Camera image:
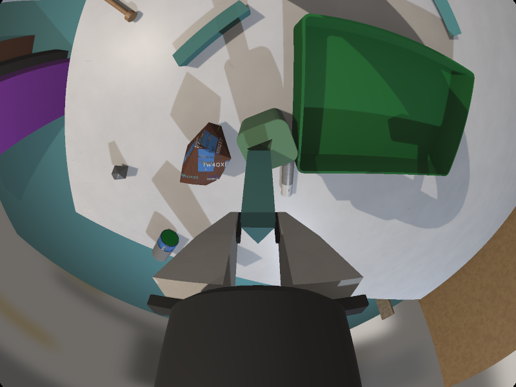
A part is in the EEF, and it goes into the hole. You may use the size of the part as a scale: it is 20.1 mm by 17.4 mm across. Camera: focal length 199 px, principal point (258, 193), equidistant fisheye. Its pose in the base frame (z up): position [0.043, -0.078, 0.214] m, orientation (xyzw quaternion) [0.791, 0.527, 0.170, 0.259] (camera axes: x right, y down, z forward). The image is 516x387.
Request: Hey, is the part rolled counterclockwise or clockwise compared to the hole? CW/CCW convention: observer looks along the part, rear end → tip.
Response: Clockwise
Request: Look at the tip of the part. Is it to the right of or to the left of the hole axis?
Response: Left
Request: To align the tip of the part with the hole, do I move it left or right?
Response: Right
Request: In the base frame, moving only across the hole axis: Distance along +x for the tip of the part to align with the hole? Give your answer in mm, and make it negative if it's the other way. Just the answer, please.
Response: -2.3
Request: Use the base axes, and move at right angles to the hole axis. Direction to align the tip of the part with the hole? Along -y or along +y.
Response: +y
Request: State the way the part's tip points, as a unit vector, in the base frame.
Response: [-0.08, 0.04, -1.00]
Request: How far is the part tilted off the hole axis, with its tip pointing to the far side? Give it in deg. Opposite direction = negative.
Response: -5
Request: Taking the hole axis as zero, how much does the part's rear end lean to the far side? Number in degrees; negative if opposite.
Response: 5
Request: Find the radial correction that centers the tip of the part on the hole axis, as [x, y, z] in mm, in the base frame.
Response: [-2.3, 4.3, 0.0]
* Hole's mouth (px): (262, 150)
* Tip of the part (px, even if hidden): (259, 155)
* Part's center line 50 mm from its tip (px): (258, 192)
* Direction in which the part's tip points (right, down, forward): [0.01, -0.66, 0.75]
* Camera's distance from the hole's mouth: 18.2 cm
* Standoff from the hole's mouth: 3.5 mm
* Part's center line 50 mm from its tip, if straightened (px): (259, 187)
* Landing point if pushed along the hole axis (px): (259, 154)
